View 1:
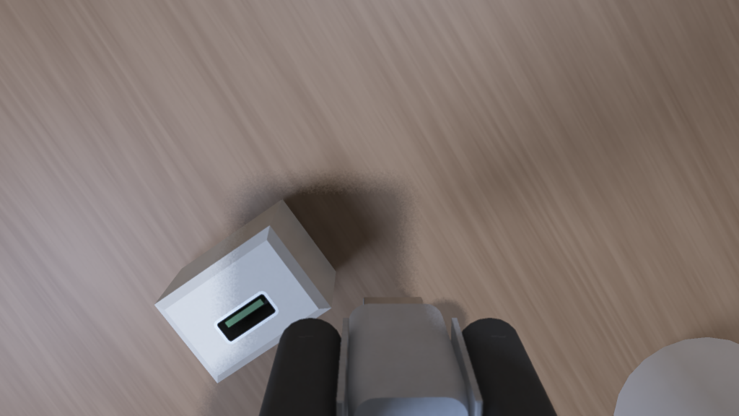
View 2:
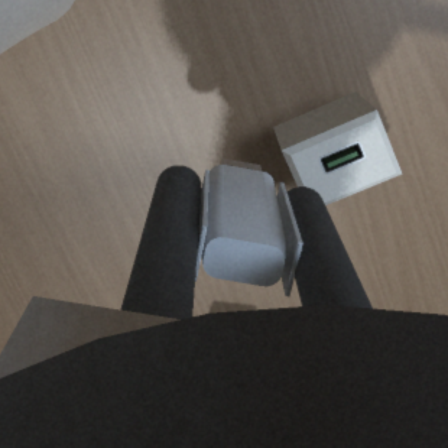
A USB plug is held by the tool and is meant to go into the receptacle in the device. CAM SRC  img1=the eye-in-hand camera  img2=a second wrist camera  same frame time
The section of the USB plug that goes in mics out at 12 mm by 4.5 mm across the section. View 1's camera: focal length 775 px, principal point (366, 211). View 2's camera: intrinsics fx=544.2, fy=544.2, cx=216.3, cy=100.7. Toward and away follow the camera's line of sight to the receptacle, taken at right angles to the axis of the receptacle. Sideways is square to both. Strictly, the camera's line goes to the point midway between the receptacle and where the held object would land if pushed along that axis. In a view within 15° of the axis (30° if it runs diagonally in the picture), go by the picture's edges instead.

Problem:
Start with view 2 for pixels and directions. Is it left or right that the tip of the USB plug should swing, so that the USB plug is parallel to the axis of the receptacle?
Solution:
Left
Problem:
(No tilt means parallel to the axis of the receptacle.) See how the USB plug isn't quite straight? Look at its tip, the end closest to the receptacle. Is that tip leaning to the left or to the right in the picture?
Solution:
Right
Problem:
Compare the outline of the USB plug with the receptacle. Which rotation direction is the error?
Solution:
Clockwise
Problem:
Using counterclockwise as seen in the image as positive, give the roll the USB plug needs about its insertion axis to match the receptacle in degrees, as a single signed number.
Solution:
35
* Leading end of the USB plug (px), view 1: (392, 307)
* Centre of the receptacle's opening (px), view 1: (246, 317)
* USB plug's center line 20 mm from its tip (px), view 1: (398, 344)
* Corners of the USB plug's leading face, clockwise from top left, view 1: (363, 296), (422, 296), (421, 317), (363, 317)
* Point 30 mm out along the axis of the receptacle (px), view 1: (221, 379)
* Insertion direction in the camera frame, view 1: [0.00, -0.24, 0.97]
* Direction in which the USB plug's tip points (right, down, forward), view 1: [-0.02, -0.21, 0.98]
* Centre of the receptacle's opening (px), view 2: (342, 158)
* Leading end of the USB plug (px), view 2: (239, 168)
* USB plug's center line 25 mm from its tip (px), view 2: (241, 206)
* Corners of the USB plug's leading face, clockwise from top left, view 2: (220, 157), (260, 164), (257, 179), (217, 171)
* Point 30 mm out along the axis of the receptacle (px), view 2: (368, 198)
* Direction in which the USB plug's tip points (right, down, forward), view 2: [0.02, -0.25, 0.97]
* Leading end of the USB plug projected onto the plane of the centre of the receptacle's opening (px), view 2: (238, 158)
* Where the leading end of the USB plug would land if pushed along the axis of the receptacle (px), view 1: (391, 292)
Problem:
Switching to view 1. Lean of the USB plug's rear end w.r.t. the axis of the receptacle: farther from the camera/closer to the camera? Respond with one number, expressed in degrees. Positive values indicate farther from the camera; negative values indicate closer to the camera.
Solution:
-1
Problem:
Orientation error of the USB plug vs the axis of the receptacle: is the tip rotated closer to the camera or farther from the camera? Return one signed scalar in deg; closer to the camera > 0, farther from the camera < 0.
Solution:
-1
